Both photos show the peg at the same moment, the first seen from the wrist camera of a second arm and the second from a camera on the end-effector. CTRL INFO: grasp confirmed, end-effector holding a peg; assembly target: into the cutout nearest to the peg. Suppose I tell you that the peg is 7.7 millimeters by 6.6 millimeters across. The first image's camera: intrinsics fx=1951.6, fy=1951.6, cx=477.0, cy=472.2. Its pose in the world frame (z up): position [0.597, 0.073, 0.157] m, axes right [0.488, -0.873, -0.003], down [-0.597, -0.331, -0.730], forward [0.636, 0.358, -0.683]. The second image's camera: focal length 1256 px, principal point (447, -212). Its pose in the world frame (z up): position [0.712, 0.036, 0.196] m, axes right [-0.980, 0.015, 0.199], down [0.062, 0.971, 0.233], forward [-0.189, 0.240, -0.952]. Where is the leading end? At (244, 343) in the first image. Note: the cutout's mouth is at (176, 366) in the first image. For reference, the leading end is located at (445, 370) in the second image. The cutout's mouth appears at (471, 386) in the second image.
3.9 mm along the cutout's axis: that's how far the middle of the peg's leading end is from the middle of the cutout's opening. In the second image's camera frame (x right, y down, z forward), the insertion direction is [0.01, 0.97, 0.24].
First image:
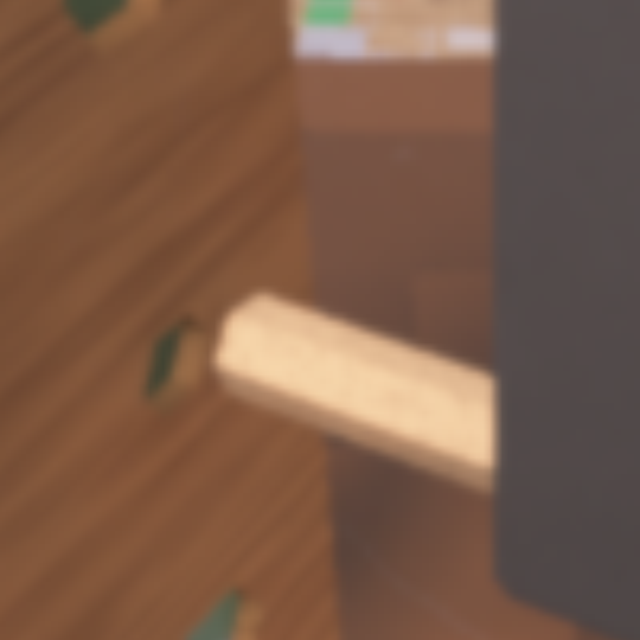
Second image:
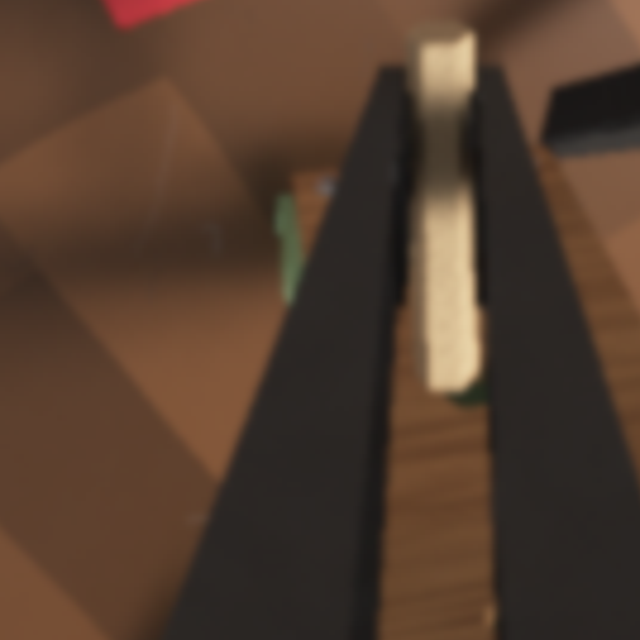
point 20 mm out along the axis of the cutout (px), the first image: (407, 454)
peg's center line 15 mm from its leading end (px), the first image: (418, 408)
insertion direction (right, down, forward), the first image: [-0.87, -0.33, 0.36]
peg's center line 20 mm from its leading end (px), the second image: (443, 227)
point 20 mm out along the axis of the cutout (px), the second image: (469, 246)
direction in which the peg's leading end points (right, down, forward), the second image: [0.01, 0.97, 0.24]
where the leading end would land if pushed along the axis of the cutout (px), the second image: (446, 397)
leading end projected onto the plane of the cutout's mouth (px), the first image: (201, 327)
